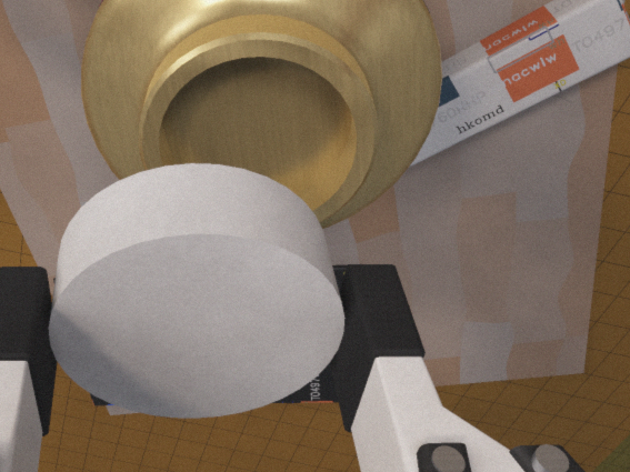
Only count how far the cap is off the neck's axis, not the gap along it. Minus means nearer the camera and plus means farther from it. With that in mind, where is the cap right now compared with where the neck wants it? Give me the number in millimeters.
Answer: +17.6 mm
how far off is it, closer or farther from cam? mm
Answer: farther, 17.6 mm
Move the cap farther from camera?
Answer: No
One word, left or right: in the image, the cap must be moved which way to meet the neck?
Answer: right
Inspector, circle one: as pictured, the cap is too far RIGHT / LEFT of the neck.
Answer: Left
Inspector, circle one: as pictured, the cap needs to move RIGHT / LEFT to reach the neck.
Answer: Right
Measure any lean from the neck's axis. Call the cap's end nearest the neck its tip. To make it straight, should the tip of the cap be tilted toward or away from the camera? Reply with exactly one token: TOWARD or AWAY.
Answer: AWAY
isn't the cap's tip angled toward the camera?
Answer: yes
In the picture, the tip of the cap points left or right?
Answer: left
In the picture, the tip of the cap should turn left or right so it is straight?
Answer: right
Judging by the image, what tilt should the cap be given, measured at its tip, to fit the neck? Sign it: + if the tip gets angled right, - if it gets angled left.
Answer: 7°
